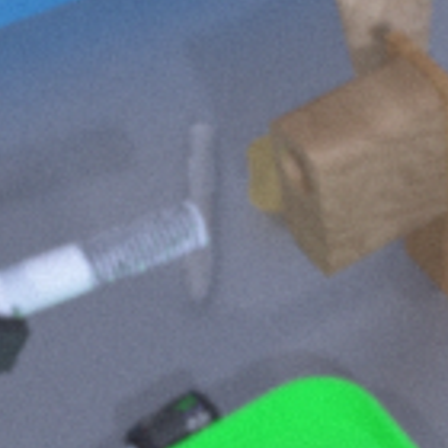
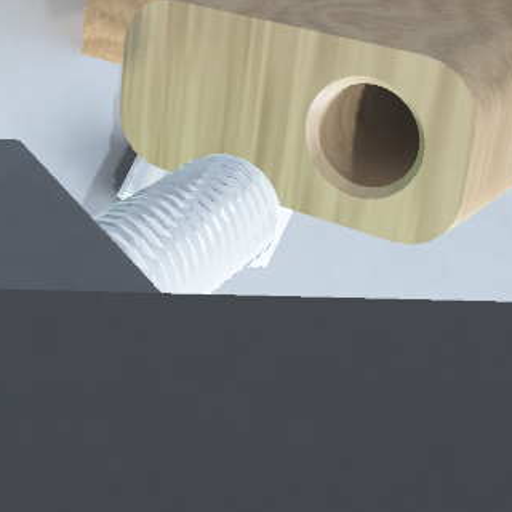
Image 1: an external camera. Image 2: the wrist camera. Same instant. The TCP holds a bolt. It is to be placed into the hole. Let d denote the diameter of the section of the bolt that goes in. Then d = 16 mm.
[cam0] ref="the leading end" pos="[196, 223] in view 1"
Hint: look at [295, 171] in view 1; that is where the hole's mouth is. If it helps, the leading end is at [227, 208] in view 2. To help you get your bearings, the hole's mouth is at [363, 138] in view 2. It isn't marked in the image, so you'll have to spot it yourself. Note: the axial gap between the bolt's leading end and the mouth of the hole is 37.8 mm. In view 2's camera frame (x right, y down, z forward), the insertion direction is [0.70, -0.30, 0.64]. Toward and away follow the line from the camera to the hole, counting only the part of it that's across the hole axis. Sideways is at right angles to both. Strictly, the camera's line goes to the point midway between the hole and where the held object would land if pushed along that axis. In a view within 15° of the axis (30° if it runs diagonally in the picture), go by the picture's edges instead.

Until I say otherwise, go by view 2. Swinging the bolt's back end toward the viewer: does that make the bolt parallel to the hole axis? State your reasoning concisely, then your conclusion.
If it were straight, the bolt would be seen about 37° from end-on
It's seen about 29° from end-on
Its back end leans 37 - 29 = 8° toward the viewer, so its leading end points away from the viewer
Answer: no

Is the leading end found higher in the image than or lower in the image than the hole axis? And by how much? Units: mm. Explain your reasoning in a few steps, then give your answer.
Leading end at [227, 208], hole at [363, 138]
Gap along the axis ≈ 37.8 mm
Pushed straight in, it lands at [363, 138]
Its miss has a component of 0.2 px toward the top of the picture
Scale that way ≈ 6.62 px/mm
Offset = 0.2 / 6.62 = 0.0 mm
Answer: 0.0 mm
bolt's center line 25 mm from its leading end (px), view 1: [123, 250]
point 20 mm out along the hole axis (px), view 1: [243, 198]
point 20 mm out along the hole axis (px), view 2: [295, 173]
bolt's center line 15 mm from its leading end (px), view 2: [176, 240]
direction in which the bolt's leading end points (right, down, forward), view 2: [0.61, -0.28, 0.74]
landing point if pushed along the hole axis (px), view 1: [295, 171]
